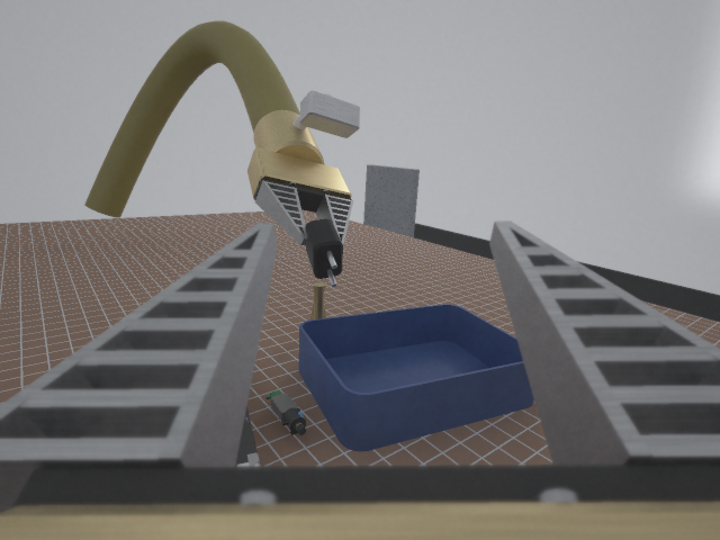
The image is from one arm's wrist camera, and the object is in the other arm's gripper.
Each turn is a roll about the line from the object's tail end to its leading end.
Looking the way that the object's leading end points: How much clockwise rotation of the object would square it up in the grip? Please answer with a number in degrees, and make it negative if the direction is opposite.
-22

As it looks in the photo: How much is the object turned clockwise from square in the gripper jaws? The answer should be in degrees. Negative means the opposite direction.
-22

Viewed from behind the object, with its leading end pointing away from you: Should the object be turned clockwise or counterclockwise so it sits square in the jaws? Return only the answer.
Counterclockwise
